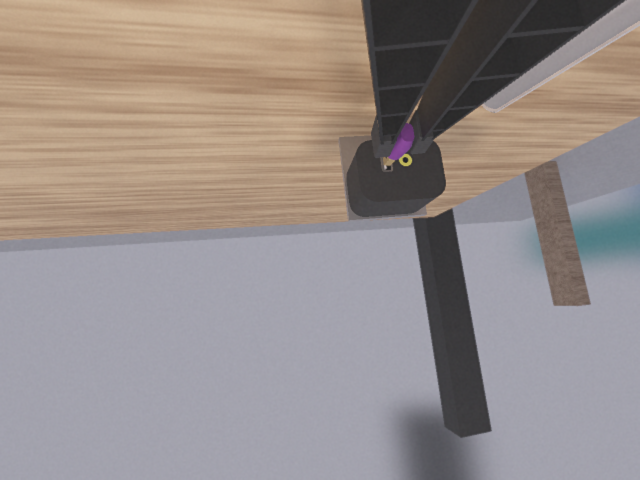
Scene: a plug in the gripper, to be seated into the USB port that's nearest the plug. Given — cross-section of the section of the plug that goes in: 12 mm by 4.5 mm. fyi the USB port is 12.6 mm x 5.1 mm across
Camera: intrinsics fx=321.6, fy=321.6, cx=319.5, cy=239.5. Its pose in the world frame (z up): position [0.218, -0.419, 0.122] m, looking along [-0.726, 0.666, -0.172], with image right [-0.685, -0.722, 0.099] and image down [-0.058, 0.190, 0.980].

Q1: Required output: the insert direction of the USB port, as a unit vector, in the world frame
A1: [-0.66, 0.75, 0.00]

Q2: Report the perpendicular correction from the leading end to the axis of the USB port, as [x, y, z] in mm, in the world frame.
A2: [-1.7, -1.5, 0.0]

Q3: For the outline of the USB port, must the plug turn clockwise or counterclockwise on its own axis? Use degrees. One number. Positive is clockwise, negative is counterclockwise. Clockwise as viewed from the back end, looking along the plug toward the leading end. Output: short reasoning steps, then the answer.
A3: Across its leading end, its midline runs from [384, 147] to [387, 165]
Matched to the USB port, that would run from [384, 147] to [386, 165]
So it's rolled about 0°
=> 0

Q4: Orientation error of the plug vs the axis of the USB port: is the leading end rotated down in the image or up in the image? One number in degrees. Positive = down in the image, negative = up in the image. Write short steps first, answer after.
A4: Leading end at [385, 156]
30 mm back along its center line: [405, 134]
If it were straight, that would be at [401, 132]
The difference has a component of 1.1 px down in the image
At about 1.7 px/mm, that's 1.1 / 1.7 = 0.6 mm
Its back end leans asin(0.6 / 30) = 1° that way, so its leading end points up in the image
=> -1

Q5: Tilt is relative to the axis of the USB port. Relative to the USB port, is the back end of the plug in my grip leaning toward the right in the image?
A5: Yes

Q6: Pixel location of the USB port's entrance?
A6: [386, 161]

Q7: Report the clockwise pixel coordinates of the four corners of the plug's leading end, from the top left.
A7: [381, 147], [387, 147], [390, 165], [383, 165]

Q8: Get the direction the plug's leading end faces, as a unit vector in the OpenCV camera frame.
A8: [-0.16, 0.16, 0.97]

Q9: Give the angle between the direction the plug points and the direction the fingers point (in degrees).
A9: 10°

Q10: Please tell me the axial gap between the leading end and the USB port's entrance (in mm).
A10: 6.8 mm

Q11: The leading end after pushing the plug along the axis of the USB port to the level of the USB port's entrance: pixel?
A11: [382, 161]

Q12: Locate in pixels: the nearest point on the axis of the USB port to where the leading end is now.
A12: [389, 156]
